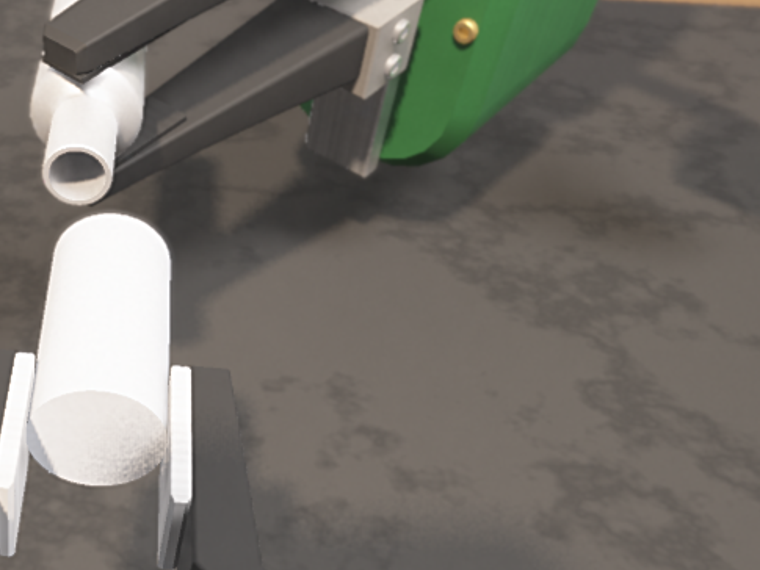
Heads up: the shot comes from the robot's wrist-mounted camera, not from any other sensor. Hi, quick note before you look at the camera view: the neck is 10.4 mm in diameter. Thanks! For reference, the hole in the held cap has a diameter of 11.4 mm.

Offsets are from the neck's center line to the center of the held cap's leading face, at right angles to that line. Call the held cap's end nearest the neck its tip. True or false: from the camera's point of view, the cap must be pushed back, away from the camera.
True
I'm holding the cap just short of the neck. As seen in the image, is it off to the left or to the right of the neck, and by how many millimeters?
To the right, 6.0 mm
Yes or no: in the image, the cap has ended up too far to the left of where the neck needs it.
No
